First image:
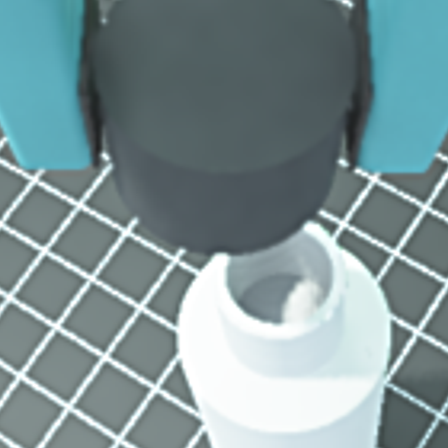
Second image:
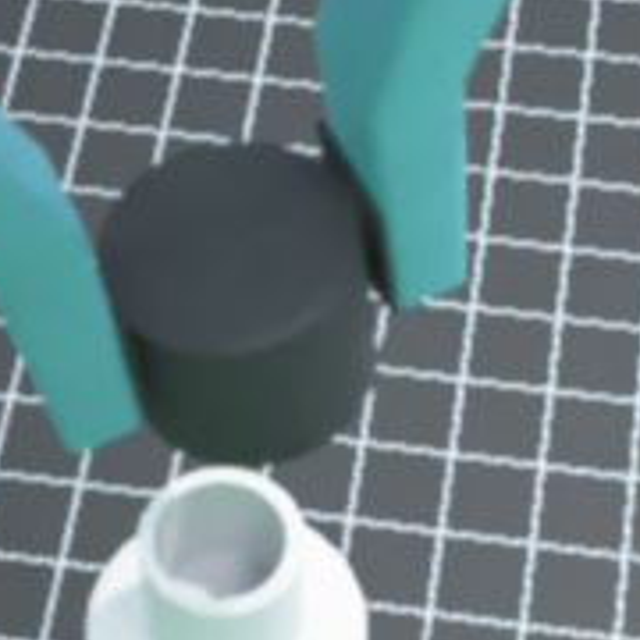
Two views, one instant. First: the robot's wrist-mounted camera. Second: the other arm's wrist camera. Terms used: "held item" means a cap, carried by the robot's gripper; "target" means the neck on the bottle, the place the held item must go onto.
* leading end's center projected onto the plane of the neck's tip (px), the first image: (244, 274)
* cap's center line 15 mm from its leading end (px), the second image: (235, 278)
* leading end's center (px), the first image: (223, 153)
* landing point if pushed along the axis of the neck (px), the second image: (260, 524)
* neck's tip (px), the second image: (220, 539)
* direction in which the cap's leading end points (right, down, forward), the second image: [0.11, 0.58, 0.81]
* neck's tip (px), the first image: (278, 274)

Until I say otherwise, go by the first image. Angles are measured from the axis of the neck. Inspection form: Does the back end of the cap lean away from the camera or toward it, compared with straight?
The back end leans 3° toward the camera.

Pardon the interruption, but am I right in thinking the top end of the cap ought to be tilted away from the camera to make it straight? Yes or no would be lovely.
Yes
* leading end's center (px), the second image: (254, 362)
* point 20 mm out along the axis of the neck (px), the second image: (215, 446)
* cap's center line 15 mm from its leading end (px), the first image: (224, 85)
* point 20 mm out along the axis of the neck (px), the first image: (272, 207)

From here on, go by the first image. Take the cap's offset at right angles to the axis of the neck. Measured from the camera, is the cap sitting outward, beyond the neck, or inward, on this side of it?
Outward
